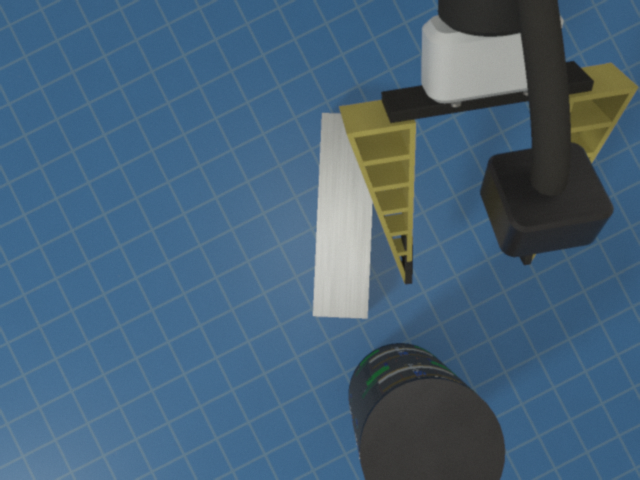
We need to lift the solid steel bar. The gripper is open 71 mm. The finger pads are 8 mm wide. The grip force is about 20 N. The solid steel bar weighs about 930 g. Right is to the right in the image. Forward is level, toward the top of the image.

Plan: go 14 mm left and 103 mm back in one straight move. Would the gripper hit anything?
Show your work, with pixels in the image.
Path of the gripper's tip: [465, 268] to [444, 431]
Height above the table: 40 mm to 40 mm
After 46 mm, a finger hits the can at [399, 355].
Answer: Yes
